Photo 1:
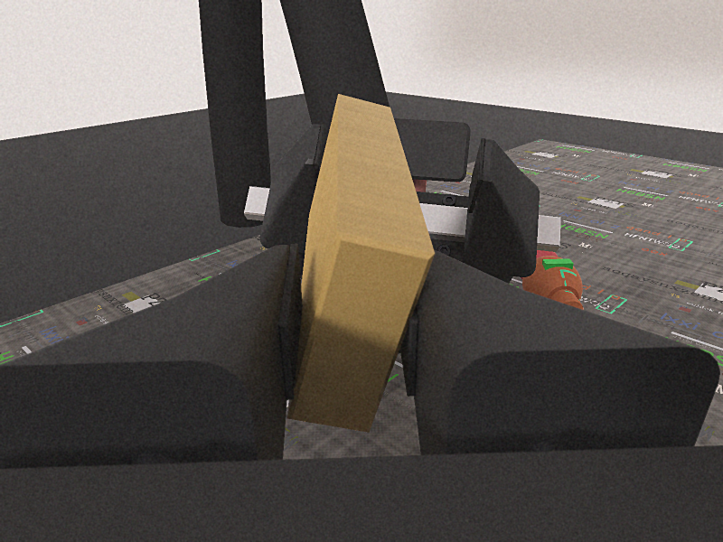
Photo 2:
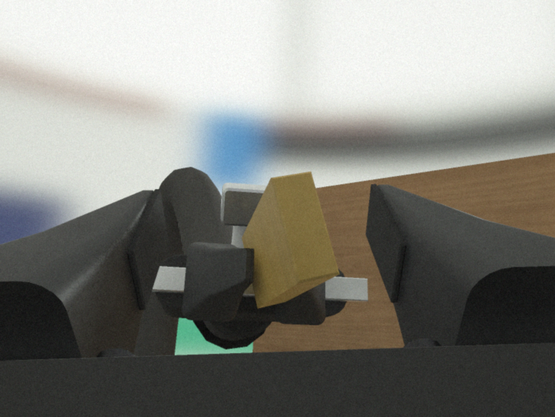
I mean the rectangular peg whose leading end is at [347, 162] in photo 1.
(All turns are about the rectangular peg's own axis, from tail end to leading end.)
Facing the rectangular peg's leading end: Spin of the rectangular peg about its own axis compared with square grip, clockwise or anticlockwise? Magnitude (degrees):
Anticlockwise, 15°

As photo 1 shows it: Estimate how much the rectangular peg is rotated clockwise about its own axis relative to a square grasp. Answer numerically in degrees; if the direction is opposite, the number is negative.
+15
